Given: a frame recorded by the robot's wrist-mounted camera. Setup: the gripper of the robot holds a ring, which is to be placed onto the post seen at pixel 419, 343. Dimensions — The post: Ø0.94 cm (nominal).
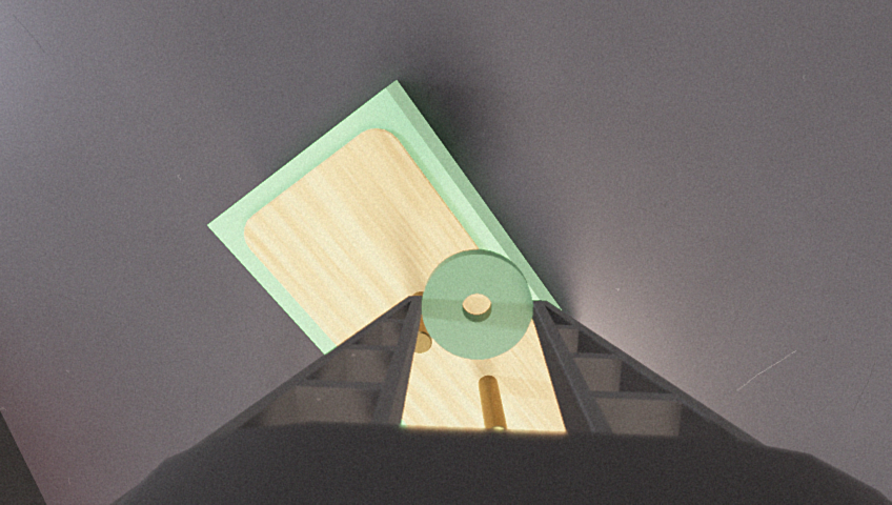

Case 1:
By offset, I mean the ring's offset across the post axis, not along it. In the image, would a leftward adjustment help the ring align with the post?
Yes
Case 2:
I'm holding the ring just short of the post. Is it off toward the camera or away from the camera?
It's off toward the camera.
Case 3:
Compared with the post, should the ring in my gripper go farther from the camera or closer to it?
It should go farther from the camera.
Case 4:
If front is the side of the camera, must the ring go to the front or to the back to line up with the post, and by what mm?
To the back, 20.1 mm.
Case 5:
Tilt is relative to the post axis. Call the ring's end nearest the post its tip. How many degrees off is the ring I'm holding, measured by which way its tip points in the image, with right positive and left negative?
3°
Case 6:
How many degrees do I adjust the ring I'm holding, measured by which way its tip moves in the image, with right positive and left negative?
-3°
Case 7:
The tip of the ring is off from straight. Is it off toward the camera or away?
away
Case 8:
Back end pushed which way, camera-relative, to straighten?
Away from the camera.
